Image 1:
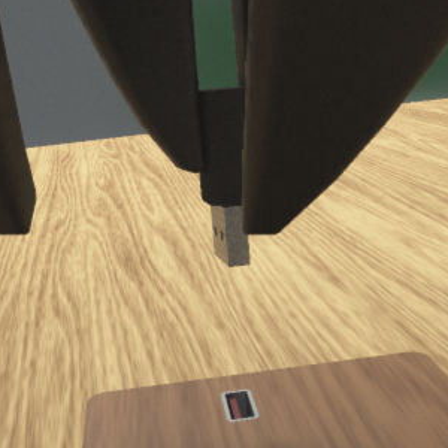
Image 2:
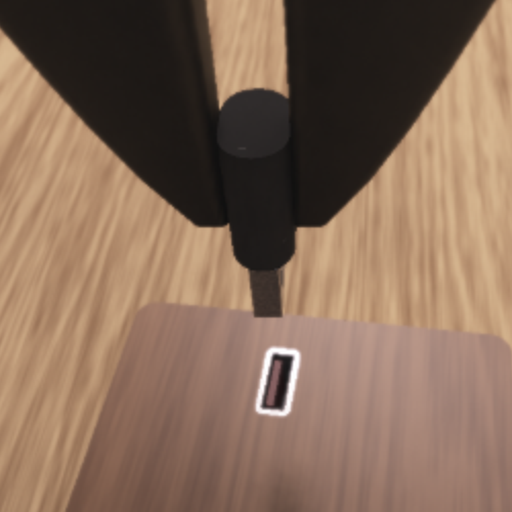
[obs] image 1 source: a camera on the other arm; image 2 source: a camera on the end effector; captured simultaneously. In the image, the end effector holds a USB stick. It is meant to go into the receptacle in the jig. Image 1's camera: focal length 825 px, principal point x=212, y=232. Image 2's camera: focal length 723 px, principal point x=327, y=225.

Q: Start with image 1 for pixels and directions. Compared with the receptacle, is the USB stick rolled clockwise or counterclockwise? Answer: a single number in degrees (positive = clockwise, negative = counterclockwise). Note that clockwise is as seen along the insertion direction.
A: -8
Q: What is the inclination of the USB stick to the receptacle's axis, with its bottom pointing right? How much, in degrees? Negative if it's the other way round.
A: -1
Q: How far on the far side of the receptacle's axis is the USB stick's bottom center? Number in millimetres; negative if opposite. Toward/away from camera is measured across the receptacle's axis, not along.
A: -0.1
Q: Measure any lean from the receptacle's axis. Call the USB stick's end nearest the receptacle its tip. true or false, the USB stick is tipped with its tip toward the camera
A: true
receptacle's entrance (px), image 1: x=239, y=405
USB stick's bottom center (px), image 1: x=232, y=260
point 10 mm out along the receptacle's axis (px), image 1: x=235, y=360
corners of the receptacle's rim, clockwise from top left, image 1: x=224, y=393, x=246, y=391, x=255, y=417, x=231, y=420
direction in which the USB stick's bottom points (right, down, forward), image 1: [0.08, 0.98, 0.19]
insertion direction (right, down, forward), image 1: [0.10, 0.96, 0.25]
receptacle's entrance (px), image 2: x=278, y=381
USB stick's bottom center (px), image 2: x=270, y=288
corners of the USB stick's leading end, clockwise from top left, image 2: x=258, y=259, x=285, y=259, x=282, y=318, x=253, y=318
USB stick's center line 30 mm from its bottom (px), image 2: x=256, y=144
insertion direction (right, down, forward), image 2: [0.03, 0.65, 0.76]
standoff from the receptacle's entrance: 31.7 mm
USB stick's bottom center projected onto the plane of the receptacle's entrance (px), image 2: x=284, y=382
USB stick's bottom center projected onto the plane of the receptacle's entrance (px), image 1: x=245, y=404
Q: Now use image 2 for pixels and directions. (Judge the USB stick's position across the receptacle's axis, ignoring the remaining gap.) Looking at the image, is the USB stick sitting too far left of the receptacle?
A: No
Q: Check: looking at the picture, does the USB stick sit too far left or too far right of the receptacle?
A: Too far right
